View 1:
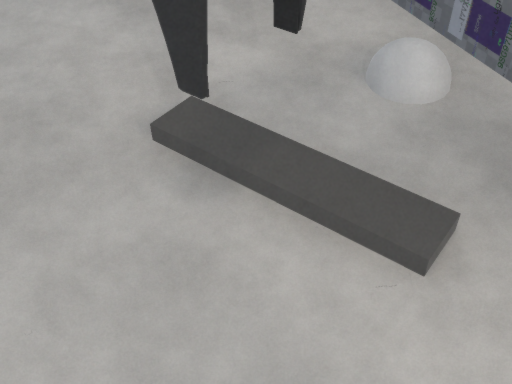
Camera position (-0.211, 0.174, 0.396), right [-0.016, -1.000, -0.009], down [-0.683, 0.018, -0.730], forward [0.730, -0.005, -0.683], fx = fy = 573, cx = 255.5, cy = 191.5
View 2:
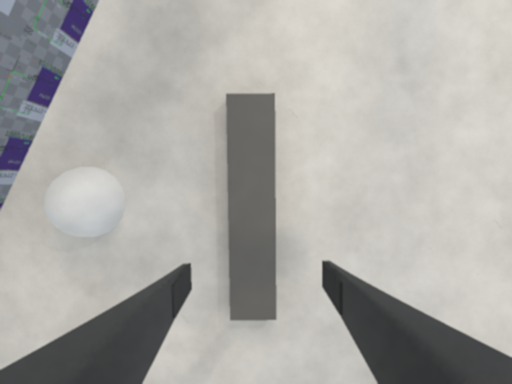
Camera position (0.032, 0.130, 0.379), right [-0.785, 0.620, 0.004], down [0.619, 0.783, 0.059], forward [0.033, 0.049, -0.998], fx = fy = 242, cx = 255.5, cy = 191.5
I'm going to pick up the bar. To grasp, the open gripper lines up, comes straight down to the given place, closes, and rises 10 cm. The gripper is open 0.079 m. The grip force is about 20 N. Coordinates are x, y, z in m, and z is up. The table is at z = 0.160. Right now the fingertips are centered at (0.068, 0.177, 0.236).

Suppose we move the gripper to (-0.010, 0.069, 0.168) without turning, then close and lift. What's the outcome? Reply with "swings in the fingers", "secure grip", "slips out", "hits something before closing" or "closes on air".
secure grip

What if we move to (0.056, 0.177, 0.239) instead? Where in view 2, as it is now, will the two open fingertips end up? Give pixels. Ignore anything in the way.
(205, 266) and (339, 263)

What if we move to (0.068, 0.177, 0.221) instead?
(197, 267) and (315, 264)
